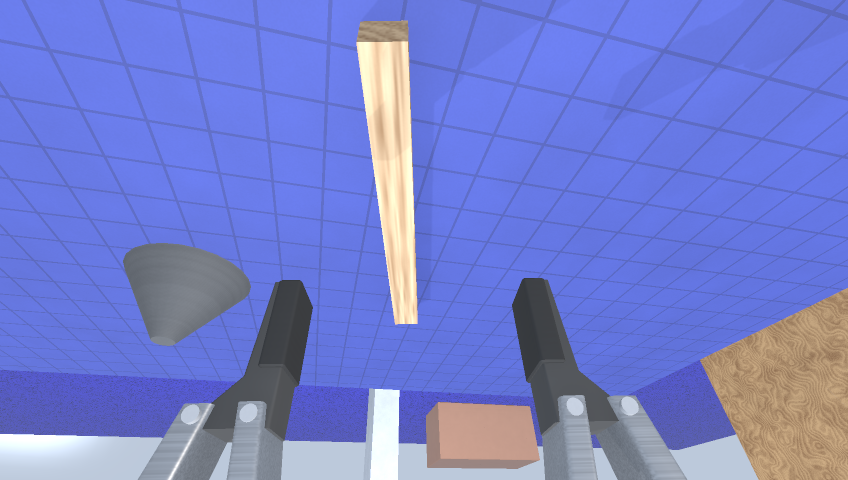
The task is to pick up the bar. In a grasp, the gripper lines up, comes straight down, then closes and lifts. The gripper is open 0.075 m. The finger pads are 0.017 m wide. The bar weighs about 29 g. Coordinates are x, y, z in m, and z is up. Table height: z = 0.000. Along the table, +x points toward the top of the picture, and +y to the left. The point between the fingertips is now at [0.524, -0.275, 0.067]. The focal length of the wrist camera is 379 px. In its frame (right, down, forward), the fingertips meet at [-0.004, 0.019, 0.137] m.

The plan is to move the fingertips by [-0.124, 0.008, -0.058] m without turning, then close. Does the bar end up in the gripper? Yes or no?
Yes

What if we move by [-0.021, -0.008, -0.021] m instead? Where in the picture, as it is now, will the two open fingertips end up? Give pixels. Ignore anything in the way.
[345, 276] and [516, 275]

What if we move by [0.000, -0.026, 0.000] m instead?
[379, 292] and [586, 290]

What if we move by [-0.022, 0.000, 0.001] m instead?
[320, 324] and [506, 322]

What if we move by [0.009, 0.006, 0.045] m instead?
[249, 424] and [530, 419]
